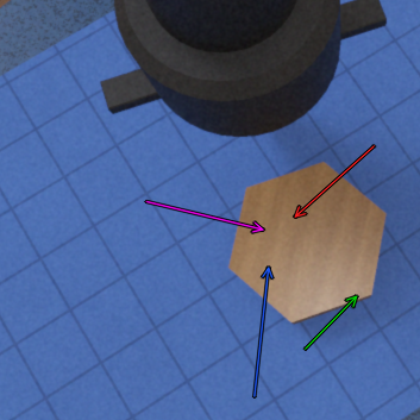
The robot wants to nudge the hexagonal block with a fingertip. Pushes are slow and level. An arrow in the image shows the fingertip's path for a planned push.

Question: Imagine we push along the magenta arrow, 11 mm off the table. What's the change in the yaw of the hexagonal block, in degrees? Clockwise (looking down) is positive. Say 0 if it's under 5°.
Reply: 0
